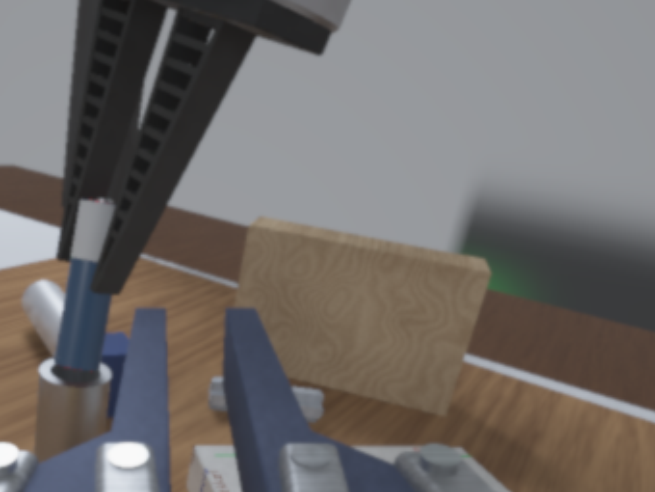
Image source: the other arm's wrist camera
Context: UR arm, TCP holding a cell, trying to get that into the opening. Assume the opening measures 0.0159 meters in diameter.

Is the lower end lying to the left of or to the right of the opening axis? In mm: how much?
0.1 mm right
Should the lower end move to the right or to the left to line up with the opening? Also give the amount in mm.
0.1 mm left
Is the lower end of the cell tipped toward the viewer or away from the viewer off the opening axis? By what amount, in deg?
16 degrees toward
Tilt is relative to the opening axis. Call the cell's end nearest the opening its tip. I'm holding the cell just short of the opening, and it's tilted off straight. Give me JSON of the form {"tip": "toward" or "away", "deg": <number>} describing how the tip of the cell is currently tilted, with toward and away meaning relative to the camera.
{"tip": "toward", "deg": 16}
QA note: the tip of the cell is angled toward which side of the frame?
Left
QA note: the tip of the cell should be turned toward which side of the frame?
Right
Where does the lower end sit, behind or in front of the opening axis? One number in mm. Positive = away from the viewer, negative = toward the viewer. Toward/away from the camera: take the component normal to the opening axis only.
-0.2
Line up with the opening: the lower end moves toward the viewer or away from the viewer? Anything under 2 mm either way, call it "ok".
ok
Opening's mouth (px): (75, 371)
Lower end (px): (76, 366)
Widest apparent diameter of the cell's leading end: 46 px
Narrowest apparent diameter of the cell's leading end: 7 px
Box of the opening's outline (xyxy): [49, 360, 101, 382]
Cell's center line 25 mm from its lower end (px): (90, 286)
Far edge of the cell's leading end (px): (76, 362)
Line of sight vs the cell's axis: 81 degrees
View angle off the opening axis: 65 degrees
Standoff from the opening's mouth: 1.9 mm
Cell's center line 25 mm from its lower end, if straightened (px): (83, 289)
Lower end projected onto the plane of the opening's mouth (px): (76, 371)
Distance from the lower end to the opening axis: 0.3 mm
